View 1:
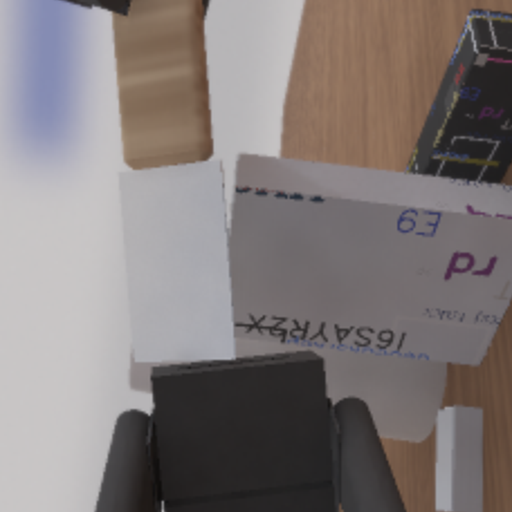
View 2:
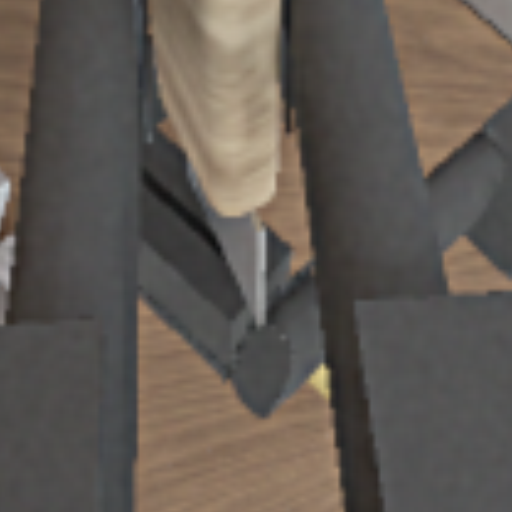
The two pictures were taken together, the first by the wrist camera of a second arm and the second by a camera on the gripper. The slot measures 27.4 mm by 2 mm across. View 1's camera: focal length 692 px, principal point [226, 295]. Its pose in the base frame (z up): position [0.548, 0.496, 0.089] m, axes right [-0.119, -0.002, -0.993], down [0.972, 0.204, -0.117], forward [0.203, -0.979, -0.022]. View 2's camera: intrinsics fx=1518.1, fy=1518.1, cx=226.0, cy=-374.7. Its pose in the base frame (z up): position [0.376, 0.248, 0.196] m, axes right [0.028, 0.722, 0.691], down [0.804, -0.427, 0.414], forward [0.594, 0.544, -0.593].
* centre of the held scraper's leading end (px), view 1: [184, 360]
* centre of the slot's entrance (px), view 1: [234, 362]
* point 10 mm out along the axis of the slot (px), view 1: [231, 322]
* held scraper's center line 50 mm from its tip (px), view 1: [168, 153]
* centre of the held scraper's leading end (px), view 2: [223, 247]
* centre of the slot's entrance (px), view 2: [168, 198]
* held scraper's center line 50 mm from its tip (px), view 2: [217, 132]
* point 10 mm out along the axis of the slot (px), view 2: [167, 177]
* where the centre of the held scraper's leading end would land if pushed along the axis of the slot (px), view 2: [223, 250]
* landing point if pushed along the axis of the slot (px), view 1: [184, 368]
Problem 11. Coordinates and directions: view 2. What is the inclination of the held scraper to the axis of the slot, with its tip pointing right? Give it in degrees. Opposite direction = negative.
1.8
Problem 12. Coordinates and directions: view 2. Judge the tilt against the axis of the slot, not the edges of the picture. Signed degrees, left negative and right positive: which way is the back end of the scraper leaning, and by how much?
-1.8°
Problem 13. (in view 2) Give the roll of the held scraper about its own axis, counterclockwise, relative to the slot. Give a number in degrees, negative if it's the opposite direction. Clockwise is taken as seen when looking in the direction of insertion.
-23.0
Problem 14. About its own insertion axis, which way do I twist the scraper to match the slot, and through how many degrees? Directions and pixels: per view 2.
Counterclockwise, through 23.0 degrees.
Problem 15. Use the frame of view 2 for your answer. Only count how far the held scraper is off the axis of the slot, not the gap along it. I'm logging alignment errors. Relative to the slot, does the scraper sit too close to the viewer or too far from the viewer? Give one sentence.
It sits too close to the viewer.
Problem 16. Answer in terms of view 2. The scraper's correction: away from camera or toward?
Away from the camera.
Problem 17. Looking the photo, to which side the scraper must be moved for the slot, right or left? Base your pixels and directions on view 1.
Right
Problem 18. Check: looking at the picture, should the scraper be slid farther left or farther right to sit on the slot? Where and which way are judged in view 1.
Farther right
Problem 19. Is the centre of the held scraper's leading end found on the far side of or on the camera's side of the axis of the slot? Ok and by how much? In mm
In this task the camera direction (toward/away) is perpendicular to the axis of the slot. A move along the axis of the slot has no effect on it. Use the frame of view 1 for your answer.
camera's side, 0.4 mm
